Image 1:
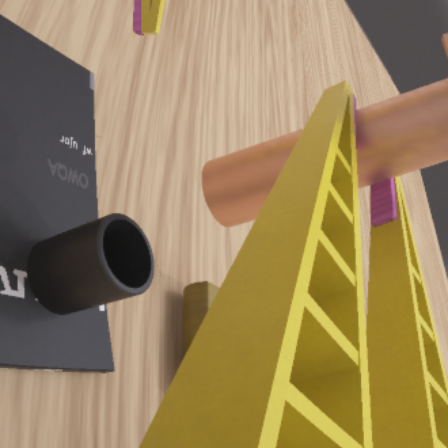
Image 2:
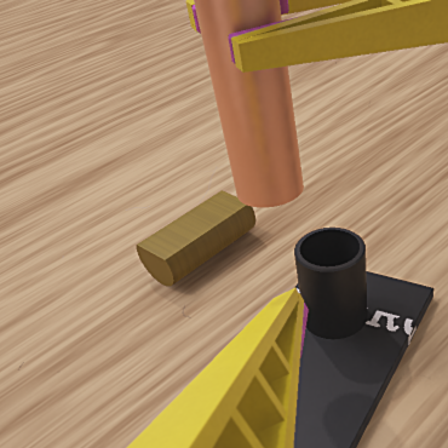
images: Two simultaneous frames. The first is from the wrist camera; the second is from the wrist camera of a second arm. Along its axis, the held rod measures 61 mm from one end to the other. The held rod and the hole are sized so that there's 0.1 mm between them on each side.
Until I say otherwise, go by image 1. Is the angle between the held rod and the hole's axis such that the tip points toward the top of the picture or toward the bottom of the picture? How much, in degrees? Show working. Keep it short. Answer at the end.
Tip at (220, 193)
30 mm back along its center line: (357, 149)
If it were straight, that would be at (354, 142)
The difference has a component of 8.1 px toward the bottom of the picture
At about 5.35 px/mm, that's 8.1 / 5.35 = 1.5 mm
Its rear end leans asin(1.5 / 30) = 3° that way, so its tip points toward the top of the picture
=> up, 3 degrees
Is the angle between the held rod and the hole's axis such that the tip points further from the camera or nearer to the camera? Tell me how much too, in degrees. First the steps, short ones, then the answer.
If it were straight, the held rod would be seen about 62° from end-on
It's seen about 63° from end-on
Its rear end leans 63 - 62 = 1° further from the camera, so its tip points nearer to the camera
=> nearer, 1 degree
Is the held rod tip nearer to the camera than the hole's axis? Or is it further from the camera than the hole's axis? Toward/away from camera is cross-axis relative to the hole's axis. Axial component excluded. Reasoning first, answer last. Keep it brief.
Image 1: tip at (220, 193), hole at (128, 253)
Image 2: tip at (270, 189), hole at (329, 247)
Let g be the gap along the axis, d the offset away from image 1's camera, and s the offset downward in image 1
s ≈ -5.0 mm
In image 1 it looks 21.8 mm out along the axis: 0.77 g + 0.63 d + 0.02 s = 21.8
In image 2 it looks -11.5 mm across the axis (right is positive): -1.0 d + 0.08 s = -11.5
Solving: g = 19.4 mm, d = 11.1 mm
=> further
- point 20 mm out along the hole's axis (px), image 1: (206, 226)
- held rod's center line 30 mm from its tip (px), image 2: (243, 34)
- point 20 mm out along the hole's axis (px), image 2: (323, 172)
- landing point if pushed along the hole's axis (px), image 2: (281, 261)
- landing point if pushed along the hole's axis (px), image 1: (149, 220)
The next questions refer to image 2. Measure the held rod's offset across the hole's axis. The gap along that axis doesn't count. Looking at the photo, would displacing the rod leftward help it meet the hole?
No
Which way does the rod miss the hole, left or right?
left
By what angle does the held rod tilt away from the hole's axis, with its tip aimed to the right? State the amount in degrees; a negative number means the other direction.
1
